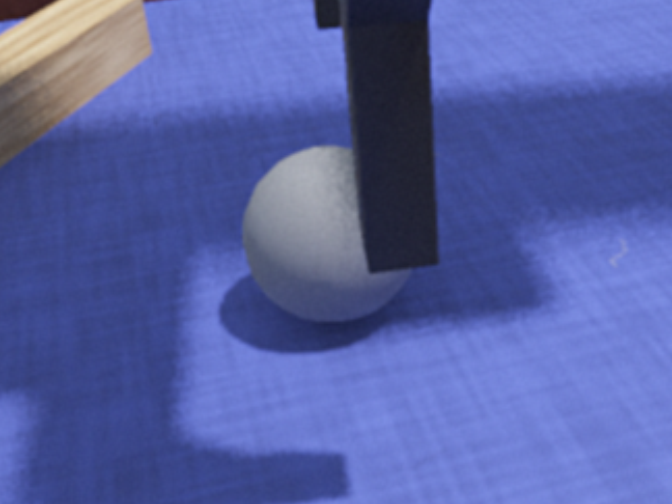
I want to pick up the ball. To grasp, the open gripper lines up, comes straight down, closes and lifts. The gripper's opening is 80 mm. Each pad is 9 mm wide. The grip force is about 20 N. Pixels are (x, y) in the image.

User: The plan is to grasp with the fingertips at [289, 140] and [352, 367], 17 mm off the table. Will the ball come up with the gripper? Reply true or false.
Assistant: true
